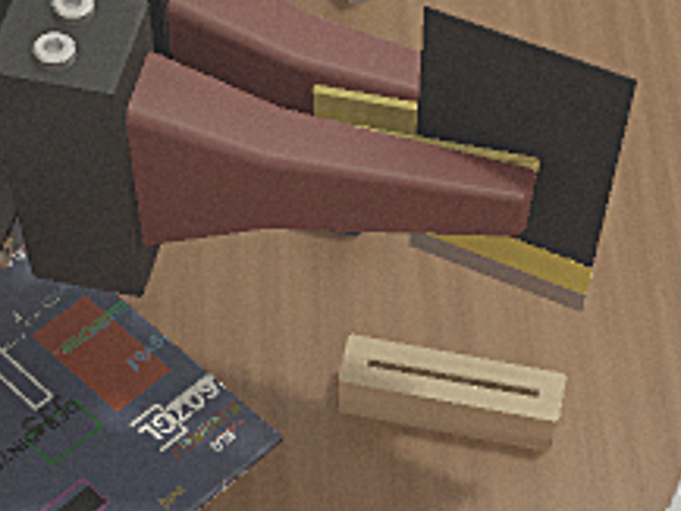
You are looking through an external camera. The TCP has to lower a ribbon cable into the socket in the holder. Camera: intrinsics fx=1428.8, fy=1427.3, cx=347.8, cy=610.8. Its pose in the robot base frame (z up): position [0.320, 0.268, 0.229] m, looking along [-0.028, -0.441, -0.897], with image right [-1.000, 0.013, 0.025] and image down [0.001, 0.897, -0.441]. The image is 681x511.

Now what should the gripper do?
Twist the ribbon cable 15 degrees counterclockwise, as seen from its rear end. Shift the ribbon cable 4.1 mm left and 1.8 mm to the far side. Then guide it straight in.
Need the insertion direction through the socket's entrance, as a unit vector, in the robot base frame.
[0.00, 0.00, -1.00]
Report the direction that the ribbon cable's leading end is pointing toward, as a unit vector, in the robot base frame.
[-0.02, 0.00, -1.00]
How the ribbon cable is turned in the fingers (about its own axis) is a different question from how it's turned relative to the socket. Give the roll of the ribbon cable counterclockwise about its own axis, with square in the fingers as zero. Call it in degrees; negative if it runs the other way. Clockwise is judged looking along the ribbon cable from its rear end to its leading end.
-15
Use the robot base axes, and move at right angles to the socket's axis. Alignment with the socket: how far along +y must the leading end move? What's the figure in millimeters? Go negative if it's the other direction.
-2.5
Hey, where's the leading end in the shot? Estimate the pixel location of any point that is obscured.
[494, 277]
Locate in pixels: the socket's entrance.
[452, 377]
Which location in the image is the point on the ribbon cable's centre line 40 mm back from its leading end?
[525, 71]
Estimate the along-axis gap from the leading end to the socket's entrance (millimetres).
29.4 mm
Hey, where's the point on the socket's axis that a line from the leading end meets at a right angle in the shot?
[469, 263]
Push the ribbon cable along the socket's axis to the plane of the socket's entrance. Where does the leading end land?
[474, 389]
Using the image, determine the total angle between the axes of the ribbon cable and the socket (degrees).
1 degree
